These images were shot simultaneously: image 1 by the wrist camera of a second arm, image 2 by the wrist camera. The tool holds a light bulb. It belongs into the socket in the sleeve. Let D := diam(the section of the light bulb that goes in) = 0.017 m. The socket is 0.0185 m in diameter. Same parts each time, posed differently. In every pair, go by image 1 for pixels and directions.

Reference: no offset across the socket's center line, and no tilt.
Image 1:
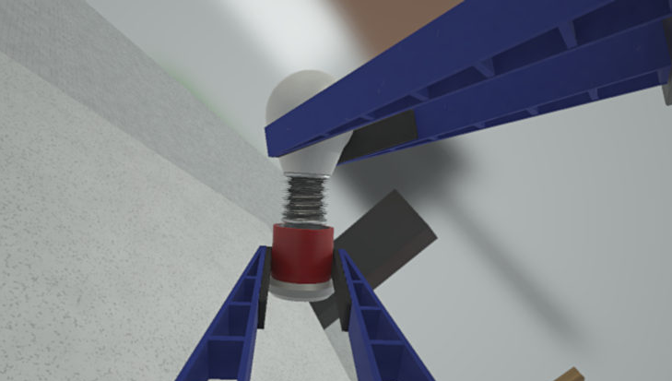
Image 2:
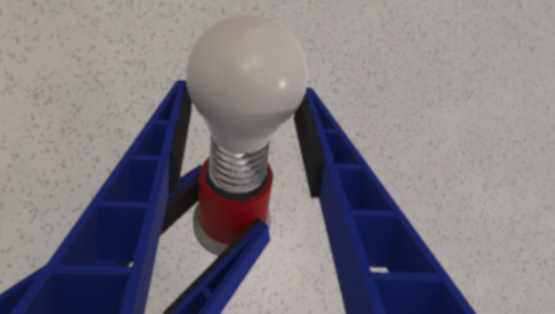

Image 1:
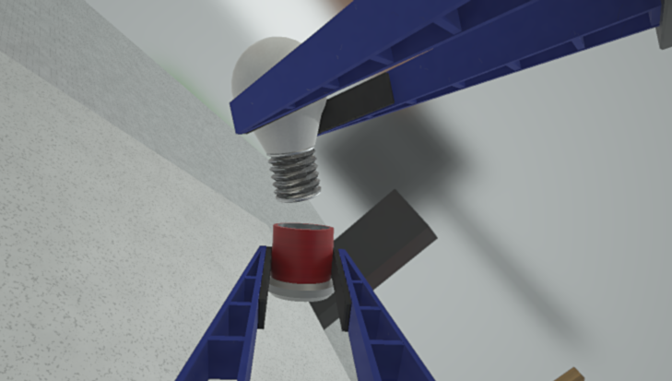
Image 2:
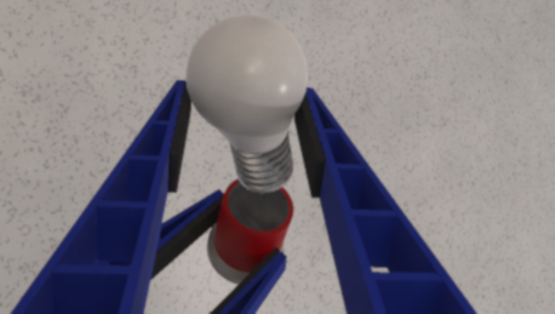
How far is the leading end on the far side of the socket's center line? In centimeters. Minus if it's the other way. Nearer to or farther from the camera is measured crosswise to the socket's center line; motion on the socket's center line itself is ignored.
0.21
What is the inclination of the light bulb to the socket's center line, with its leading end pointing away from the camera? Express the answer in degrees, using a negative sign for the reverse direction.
15
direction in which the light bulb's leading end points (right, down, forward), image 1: [0.14, 0.93, 0.35]
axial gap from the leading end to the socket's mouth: 1.05 cm

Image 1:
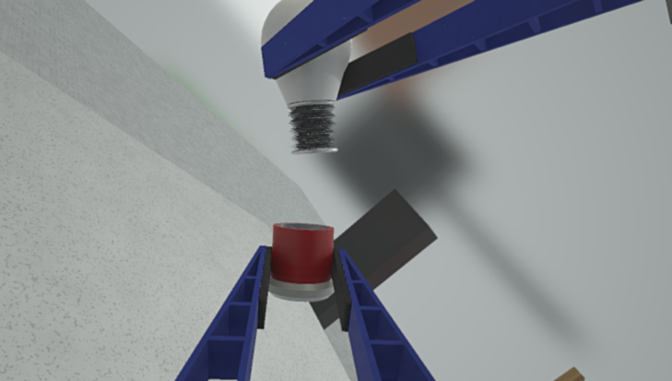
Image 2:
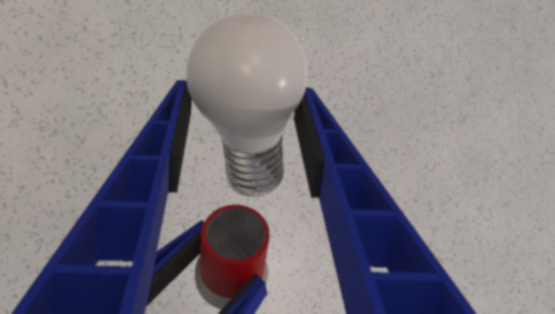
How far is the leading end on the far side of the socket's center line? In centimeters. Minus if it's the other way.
0.30
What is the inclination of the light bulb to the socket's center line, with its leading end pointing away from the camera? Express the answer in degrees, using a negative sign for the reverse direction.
4
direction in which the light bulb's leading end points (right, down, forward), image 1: [0.07, 0.98, 0.17]
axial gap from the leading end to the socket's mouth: 2.57 cm
